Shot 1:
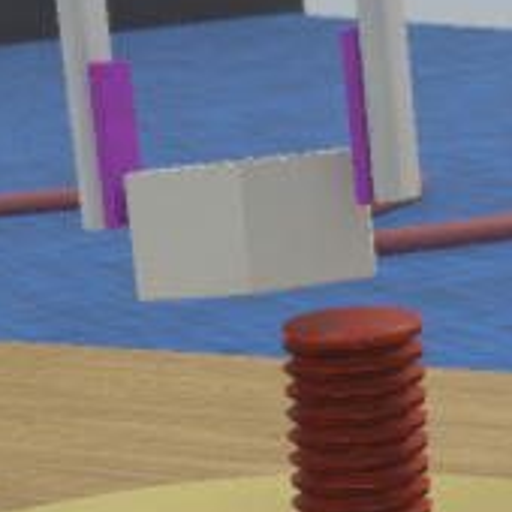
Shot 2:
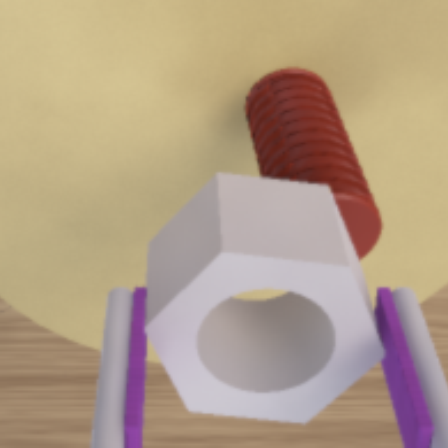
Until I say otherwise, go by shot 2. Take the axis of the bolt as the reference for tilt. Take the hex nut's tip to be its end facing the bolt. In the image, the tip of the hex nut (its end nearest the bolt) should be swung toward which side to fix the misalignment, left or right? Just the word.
left
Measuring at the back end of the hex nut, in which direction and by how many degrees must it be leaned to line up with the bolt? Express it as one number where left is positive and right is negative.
-3°
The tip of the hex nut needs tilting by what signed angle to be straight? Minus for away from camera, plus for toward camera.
+6°
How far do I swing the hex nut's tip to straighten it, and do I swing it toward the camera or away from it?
6°, toward the camera
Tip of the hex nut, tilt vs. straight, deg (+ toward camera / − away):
-6°
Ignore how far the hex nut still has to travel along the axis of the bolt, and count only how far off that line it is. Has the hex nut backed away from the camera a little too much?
No
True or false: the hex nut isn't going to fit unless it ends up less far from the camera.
False
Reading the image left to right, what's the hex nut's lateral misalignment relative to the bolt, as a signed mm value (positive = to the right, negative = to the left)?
-13 mm
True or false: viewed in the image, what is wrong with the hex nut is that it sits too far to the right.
False
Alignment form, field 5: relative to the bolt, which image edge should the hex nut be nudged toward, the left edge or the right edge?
Right edge
